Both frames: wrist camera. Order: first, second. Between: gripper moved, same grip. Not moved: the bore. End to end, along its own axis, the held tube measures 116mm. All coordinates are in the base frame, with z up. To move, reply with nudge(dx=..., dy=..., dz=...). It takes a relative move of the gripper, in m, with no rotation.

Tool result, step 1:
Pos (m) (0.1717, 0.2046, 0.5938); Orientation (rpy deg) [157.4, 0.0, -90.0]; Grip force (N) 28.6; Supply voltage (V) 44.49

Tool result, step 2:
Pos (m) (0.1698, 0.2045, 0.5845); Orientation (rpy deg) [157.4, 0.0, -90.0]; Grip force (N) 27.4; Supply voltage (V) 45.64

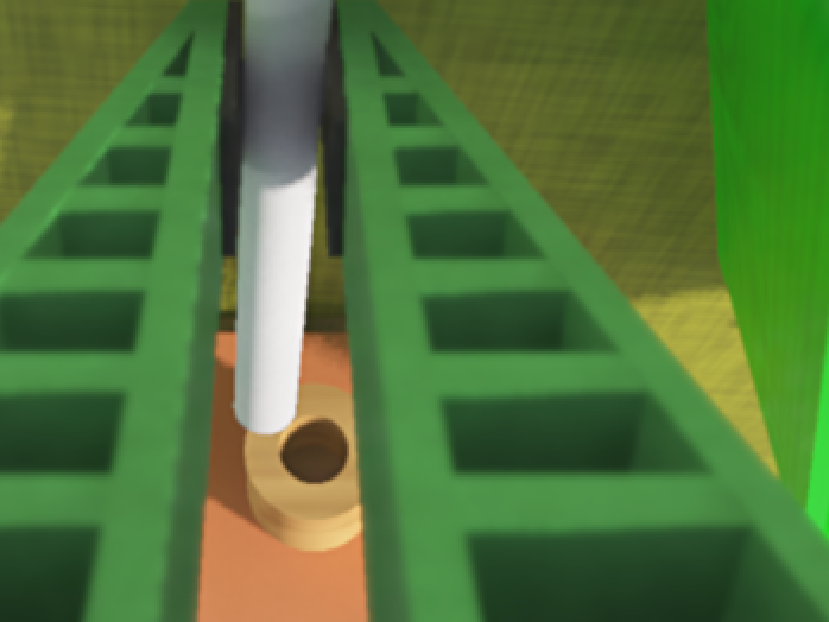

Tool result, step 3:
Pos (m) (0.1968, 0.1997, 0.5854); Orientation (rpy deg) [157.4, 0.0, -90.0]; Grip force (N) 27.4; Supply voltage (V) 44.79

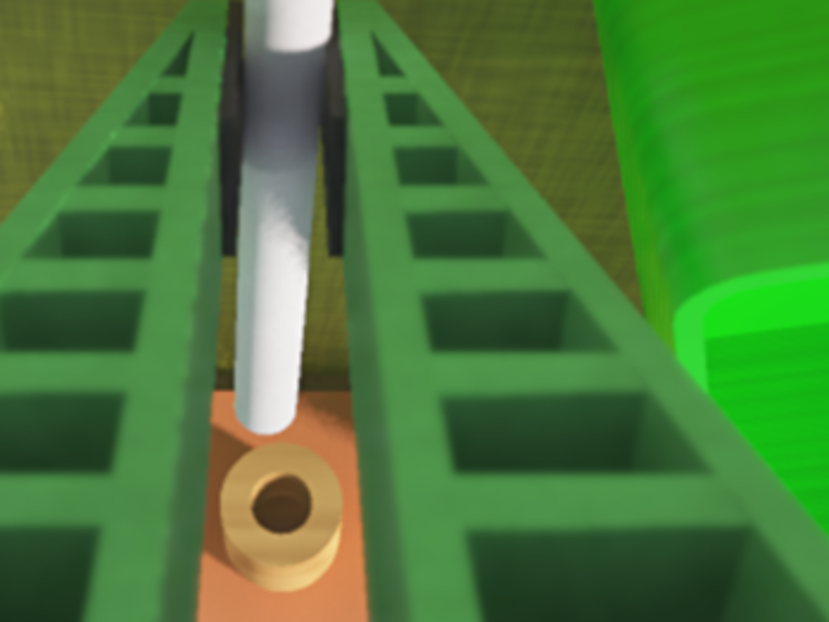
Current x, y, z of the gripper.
(0.1968, 0.1997, 0.5854)
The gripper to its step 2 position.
nudge(dx=-0.0270, dy=0.0048, dz=-0.0009)
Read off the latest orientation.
[157.4, 0.0, -90.0]
